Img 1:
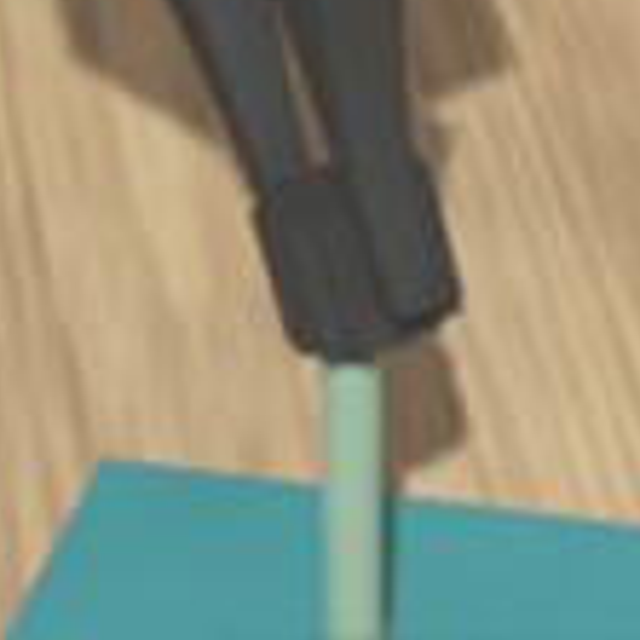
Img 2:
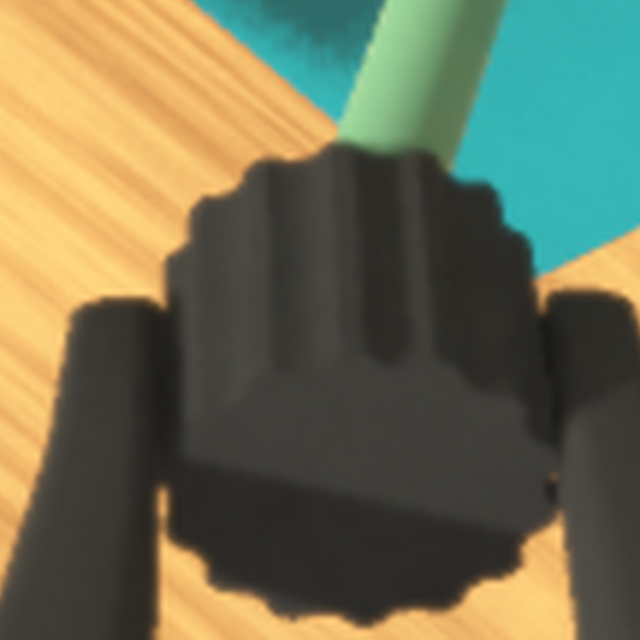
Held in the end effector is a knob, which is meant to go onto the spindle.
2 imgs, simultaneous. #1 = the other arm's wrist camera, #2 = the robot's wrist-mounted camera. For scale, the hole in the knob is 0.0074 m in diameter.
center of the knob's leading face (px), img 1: [377, 320]
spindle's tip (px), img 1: [349, 349]
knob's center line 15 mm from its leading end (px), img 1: [343, 202]
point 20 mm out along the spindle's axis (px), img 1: [346, 203]
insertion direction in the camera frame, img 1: [-0.06, 0.81, 0.59]
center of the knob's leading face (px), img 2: [348, 283]
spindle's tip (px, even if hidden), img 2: [376, 203]
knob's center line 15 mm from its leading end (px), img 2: [358, 472]
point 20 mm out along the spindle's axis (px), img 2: [281, 474]
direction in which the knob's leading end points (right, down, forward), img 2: [-0.03, -0.70, 0.71]
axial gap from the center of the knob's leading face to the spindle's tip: 3.5 mm
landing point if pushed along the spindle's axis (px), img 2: [364, 239]
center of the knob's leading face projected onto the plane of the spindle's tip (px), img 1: [377, 344]
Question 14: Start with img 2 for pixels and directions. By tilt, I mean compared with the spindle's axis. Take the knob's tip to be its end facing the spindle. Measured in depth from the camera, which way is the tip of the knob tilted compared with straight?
Away from the camera
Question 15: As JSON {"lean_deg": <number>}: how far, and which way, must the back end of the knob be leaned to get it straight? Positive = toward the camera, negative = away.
{"lean_deg": -10.6}
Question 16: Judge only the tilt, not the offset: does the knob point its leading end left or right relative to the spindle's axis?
left
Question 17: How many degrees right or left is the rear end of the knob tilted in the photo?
15.1° right.
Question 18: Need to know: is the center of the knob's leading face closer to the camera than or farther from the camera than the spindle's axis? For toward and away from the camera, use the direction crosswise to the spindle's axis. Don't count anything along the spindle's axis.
farther
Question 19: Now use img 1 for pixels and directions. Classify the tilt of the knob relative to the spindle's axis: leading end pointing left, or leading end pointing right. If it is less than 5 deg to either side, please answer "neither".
right
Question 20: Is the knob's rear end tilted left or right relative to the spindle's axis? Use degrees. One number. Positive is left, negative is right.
14.2
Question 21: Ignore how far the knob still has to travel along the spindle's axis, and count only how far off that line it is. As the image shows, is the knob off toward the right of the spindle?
Yes
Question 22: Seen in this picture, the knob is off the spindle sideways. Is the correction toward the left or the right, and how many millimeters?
Toward the left, 3.3 mm
